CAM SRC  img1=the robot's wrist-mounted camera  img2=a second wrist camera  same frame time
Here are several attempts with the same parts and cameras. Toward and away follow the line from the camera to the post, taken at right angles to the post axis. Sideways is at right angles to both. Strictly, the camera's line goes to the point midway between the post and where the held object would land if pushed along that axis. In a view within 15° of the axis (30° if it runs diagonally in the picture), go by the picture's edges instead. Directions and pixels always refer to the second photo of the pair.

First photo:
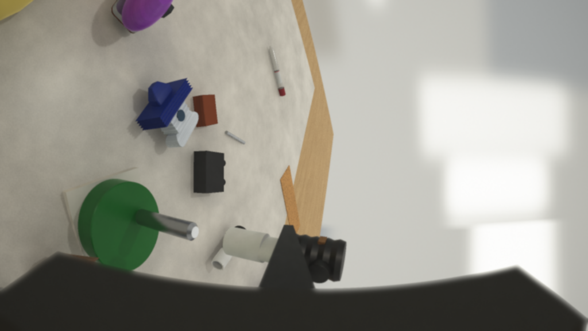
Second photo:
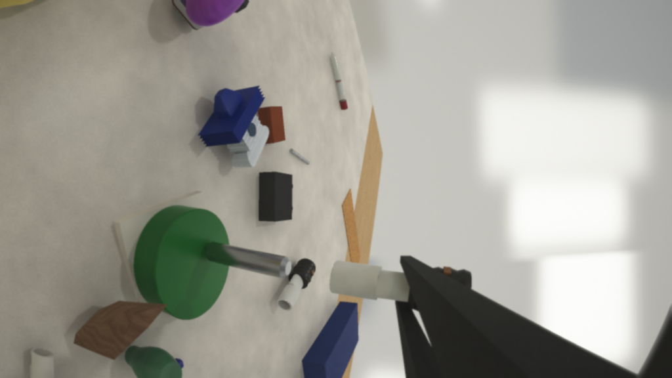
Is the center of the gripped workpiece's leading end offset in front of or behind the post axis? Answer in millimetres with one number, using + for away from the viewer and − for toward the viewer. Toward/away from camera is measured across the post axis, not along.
0.0
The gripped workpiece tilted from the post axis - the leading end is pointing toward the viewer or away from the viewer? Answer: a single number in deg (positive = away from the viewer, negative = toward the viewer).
0
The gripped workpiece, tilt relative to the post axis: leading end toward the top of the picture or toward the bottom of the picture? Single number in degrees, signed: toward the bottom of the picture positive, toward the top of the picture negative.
0
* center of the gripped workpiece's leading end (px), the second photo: x=334, y=276
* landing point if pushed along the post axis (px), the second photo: x=288, y=268
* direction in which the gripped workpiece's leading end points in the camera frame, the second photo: [-0.95, -0.08, 0.29]

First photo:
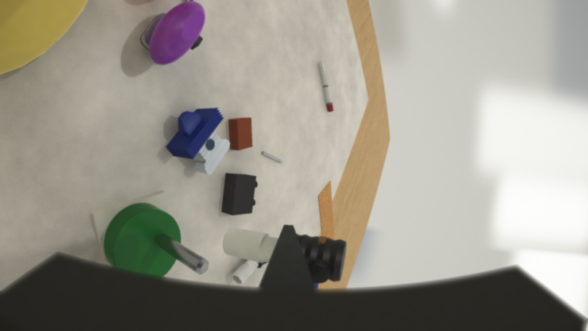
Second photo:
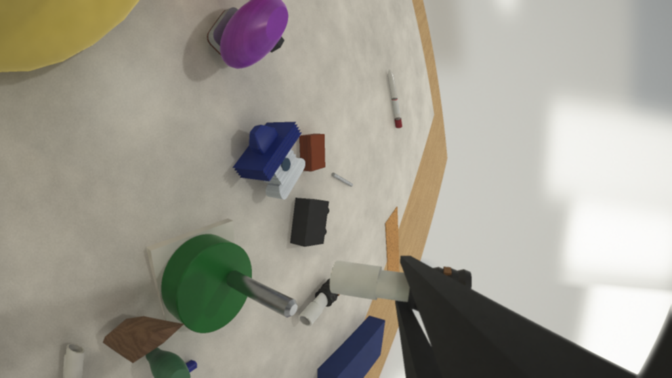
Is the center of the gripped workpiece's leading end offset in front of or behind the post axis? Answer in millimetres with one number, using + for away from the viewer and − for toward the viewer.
-18.1
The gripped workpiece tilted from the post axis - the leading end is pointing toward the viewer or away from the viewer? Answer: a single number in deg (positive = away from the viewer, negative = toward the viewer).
-7
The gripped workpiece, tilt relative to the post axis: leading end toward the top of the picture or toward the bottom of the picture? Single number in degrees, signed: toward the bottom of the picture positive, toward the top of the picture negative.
11
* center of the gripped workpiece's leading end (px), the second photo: x=334, y=276
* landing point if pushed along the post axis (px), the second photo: x=295, y=261
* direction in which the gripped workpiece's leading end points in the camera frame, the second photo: [-0.95, -0.08, 0.29]

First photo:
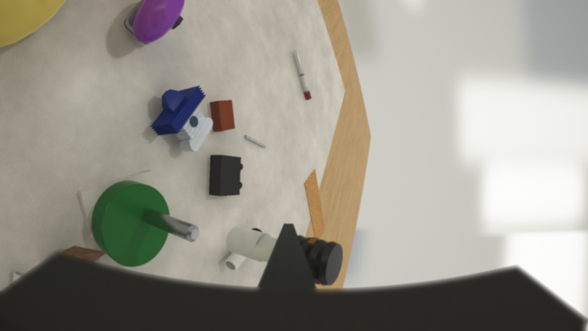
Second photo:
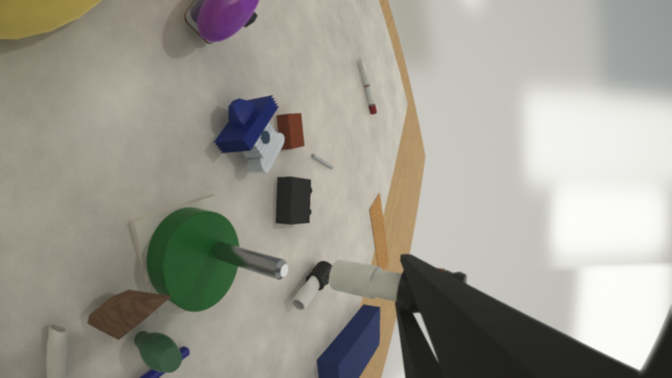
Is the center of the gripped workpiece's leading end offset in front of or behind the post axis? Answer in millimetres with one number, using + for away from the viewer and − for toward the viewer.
3.1
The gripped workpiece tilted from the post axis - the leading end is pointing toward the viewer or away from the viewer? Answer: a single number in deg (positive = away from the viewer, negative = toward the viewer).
7
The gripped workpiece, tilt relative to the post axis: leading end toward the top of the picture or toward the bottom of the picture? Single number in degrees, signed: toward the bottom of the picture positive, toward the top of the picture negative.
1
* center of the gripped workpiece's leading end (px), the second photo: x=337, y=274
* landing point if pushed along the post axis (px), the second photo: x=289, y=262
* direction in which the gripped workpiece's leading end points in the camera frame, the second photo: [-0.85, -0.05, 0.52]

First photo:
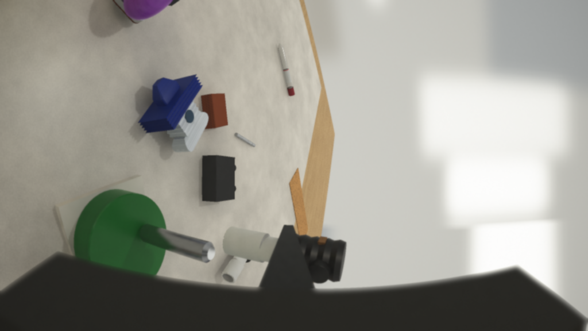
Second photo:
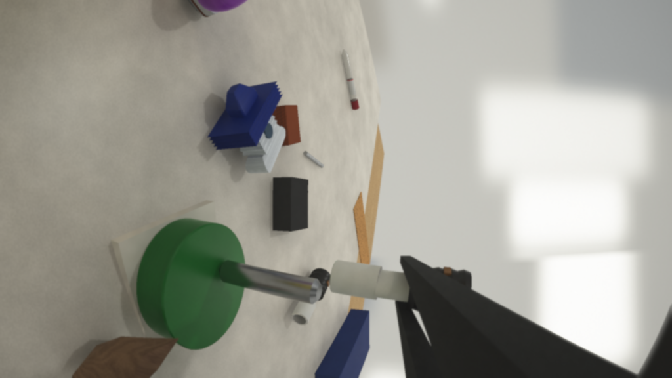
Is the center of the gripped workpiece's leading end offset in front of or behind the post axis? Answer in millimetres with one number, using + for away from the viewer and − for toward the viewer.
12.3
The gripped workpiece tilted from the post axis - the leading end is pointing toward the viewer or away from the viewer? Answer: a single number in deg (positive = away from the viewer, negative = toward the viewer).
0
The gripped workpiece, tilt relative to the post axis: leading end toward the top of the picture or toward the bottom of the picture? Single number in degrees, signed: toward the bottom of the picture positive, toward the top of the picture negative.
0
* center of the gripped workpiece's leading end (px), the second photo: x=334, y=276
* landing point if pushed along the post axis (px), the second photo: x=330, y=275
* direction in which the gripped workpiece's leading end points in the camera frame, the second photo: [-0.95, -0.09, 0.29]

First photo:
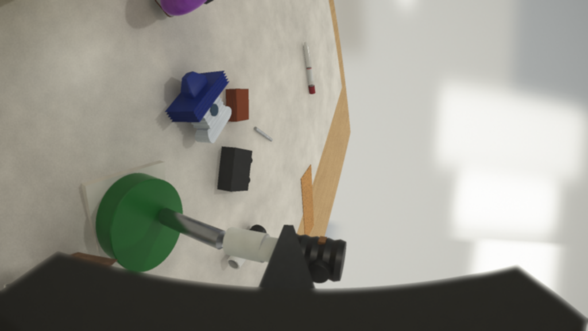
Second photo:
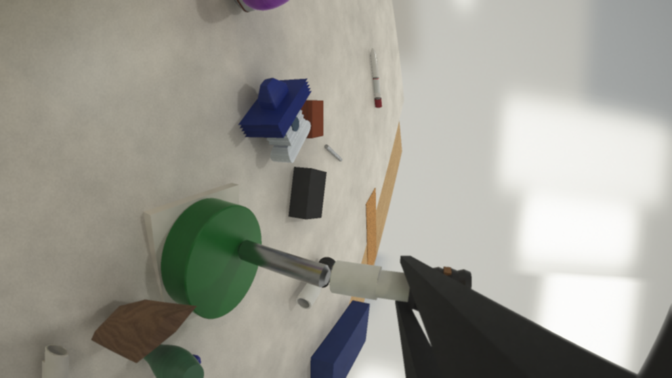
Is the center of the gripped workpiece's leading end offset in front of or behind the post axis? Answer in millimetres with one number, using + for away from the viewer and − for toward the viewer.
-0.8
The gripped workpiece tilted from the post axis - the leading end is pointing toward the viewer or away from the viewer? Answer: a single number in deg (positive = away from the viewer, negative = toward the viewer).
0
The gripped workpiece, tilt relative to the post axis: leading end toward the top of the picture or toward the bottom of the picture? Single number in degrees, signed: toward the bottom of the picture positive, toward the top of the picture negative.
7
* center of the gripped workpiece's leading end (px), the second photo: x=334, y=276
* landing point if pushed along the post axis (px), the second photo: x=328, y=274
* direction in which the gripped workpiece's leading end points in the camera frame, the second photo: [-0.95, -0.08, 0.29]

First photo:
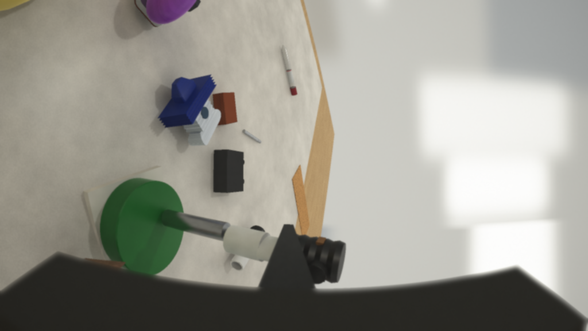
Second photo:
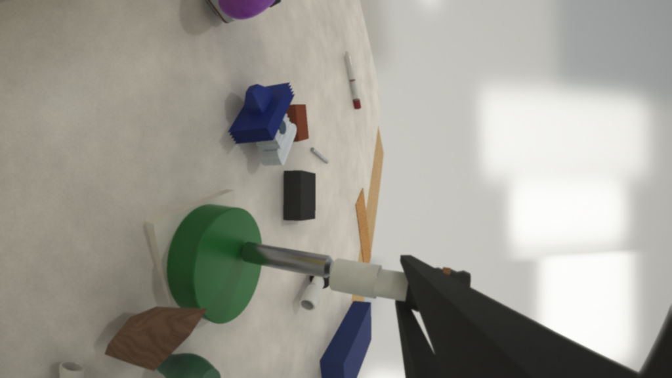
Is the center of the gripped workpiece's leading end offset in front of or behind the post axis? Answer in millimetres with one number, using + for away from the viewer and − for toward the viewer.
-2.7
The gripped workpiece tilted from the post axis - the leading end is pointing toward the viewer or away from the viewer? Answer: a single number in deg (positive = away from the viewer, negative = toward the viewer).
3
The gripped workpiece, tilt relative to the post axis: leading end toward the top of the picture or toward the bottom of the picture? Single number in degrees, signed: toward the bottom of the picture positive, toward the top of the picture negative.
-2
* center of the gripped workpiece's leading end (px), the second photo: x=334, y=274
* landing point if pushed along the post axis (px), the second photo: x=329, y=273
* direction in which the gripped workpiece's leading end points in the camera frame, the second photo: [-0.94, -0.10, 0.34]
